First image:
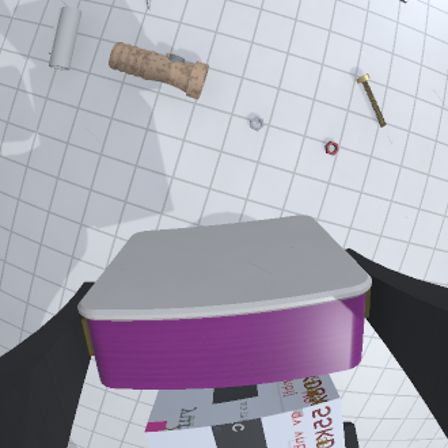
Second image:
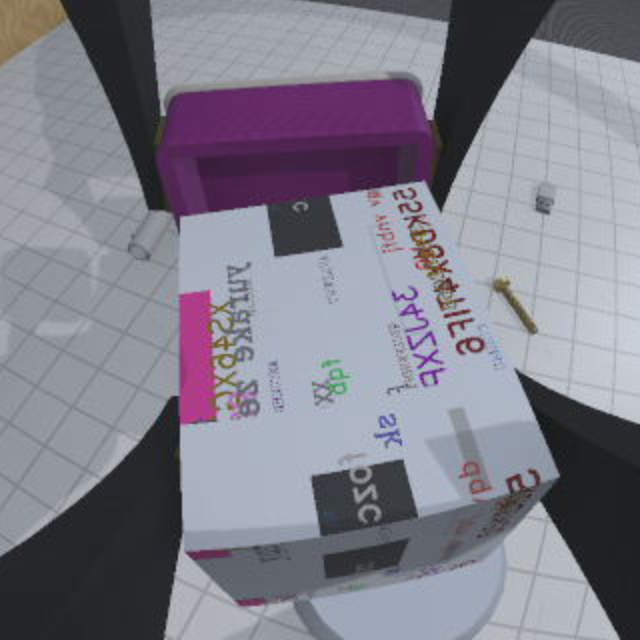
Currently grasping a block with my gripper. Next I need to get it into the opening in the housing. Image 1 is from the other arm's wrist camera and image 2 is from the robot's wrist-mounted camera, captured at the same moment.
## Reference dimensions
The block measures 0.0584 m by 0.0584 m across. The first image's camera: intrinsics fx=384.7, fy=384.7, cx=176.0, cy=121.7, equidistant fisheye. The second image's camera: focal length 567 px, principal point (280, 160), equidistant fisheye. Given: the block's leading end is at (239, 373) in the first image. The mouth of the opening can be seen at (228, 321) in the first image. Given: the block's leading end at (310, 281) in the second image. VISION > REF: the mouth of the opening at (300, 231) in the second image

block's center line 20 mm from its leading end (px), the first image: (248, 414)
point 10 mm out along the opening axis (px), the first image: (230, 345)
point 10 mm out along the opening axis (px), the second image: (301, 258)
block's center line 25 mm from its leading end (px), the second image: (327, 358)
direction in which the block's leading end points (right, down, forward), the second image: [-0.12, -0.58, 0.80]
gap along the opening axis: 20.9 mm
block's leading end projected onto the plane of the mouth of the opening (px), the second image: (308, 222)
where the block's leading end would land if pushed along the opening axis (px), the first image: (235, 326)
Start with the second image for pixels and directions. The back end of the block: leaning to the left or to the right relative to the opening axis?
right
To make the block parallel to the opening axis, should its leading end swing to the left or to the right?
right
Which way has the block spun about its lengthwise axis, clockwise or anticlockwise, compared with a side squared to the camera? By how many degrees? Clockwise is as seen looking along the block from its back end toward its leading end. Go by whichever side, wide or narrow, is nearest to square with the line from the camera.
5.1 degrees clockwise
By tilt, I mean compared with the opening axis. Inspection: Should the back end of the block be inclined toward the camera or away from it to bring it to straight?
The back end should be inclined 6.7° away from the camera.
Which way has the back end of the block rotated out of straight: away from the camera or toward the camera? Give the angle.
Toward the camera, 6.7°
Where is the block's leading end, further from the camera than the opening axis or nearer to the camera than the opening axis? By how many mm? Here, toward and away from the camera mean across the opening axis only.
3.7 mm nearer
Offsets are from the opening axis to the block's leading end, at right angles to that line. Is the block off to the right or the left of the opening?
It's off to the right.
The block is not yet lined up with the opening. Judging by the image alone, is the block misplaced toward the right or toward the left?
Toward the right
